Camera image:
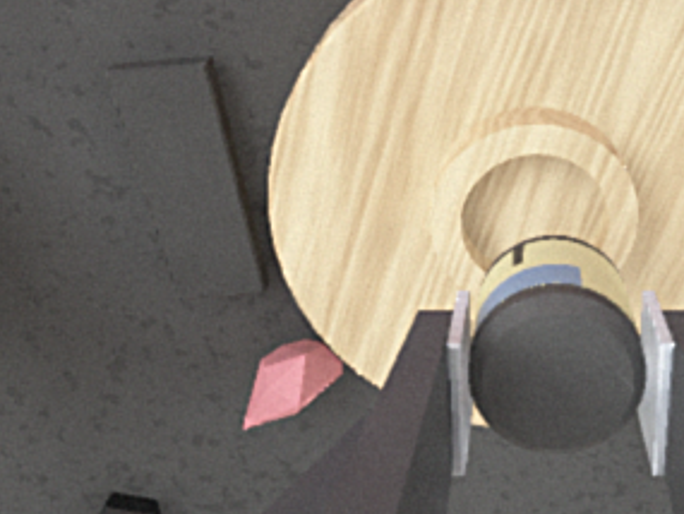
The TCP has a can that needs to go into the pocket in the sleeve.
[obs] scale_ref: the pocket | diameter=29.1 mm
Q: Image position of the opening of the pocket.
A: [535, 223]
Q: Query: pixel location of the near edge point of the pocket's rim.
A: [523, 155]
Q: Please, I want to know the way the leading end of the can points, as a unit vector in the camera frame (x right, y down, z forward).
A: [0.00, -0.35, 0.94]
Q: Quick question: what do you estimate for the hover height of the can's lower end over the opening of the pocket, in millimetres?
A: 27 mm
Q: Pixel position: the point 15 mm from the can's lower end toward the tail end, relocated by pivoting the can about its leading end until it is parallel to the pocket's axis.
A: [561, 353]
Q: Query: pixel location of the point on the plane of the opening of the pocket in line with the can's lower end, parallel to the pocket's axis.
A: [539, 228]
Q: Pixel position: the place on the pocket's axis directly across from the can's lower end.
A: [547, 296]
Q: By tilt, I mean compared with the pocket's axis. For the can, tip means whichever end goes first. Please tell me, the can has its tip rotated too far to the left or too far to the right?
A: Too far to the right.
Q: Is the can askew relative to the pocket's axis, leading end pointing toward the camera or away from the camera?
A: away
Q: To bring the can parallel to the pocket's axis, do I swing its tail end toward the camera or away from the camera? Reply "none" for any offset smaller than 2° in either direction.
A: away
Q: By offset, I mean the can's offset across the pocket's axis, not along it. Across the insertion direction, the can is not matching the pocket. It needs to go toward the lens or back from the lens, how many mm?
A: Toward the lens, 1 mm.
